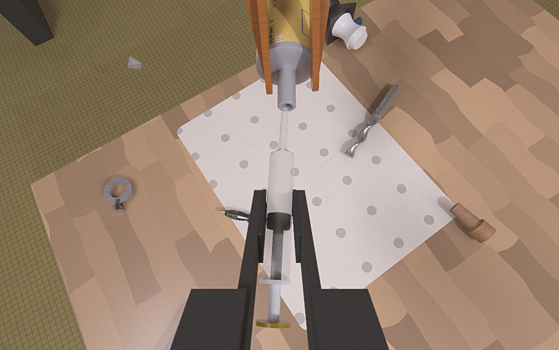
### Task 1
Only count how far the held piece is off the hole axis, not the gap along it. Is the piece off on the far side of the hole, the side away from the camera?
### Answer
No
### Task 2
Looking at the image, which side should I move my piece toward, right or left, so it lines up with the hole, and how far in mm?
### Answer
Right, 1.0 mm
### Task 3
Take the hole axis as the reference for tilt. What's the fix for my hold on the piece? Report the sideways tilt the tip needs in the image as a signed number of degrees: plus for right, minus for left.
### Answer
-3°
